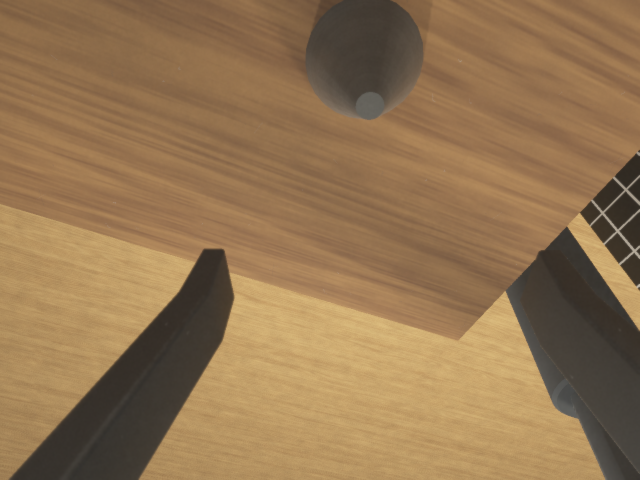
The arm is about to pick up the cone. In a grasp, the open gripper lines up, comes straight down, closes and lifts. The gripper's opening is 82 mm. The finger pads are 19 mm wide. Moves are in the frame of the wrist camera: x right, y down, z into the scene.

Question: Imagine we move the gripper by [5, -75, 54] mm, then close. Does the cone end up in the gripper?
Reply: Yes.

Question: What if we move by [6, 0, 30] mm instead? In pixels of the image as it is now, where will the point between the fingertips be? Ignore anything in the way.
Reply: [382, 268]

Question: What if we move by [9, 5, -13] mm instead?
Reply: [419, 300]
